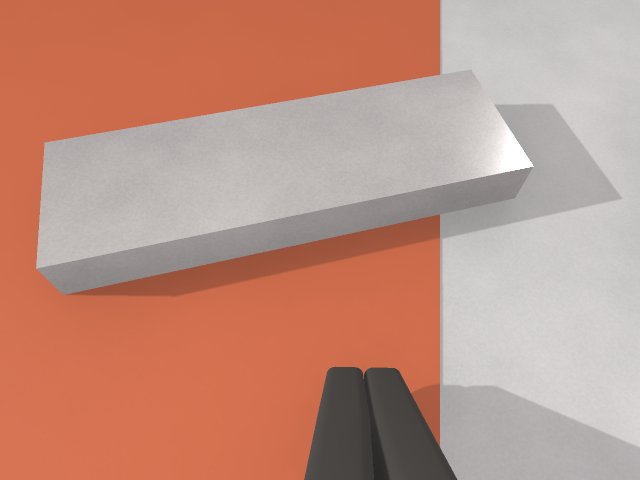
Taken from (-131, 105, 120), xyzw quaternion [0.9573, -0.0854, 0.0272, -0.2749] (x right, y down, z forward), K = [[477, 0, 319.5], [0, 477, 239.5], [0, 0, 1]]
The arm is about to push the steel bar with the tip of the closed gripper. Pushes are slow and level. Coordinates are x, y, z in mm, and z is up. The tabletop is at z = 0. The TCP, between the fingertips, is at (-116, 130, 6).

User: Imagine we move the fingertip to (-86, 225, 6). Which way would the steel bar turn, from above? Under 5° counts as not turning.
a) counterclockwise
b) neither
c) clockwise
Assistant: a
